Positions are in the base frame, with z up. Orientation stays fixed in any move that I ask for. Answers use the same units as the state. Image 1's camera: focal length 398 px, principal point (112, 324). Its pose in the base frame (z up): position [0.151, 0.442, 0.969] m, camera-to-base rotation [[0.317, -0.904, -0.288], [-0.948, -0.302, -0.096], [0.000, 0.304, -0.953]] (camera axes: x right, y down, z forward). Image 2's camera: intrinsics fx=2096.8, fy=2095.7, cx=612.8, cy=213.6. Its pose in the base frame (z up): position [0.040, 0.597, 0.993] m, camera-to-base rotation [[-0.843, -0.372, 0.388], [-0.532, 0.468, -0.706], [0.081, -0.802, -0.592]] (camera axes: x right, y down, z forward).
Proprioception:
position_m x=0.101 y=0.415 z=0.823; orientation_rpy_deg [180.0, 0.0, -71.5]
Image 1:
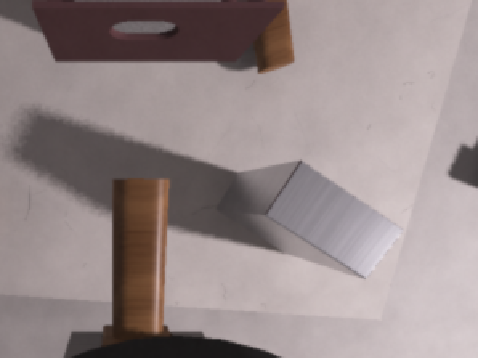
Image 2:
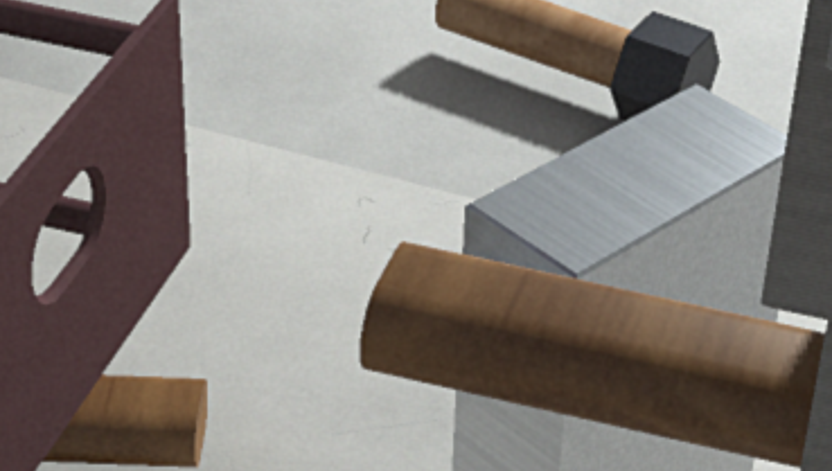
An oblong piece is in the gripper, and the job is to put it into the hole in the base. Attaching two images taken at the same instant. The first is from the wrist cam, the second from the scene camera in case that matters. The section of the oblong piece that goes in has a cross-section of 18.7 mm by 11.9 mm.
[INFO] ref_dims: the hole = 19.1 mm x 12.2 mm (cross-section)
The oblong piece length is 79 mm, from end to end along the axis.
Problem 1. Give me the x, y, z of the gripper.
x=0.101 y=0.415 z=0.823

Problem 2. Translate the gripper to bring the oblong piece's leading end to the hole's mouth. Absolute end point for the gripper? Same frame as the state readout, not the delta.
x=0.140 y=0.428 z=0.823

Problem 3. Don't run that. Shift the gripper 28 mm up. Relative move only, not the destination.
x=0.000 y=0.000 z=0.028

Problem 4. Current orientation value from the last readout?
[180.0, 0.0, -71.5]
